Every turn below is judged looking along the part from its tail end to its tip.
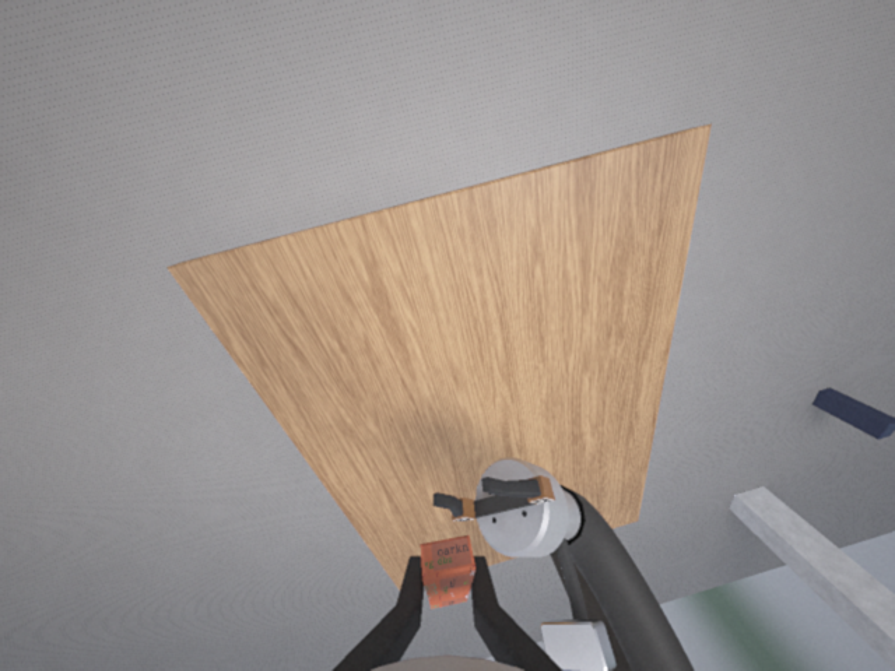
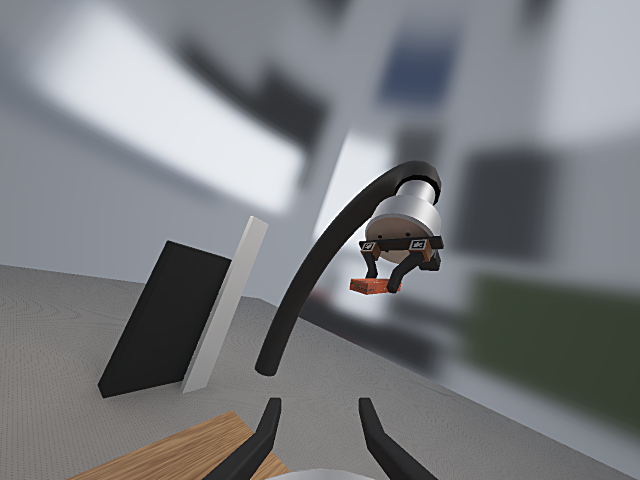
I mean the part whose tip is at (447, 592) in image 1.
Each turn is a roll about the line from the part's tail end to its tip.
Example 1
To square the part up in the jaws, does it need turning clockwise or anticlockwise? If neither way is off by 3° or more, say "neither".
clockwise
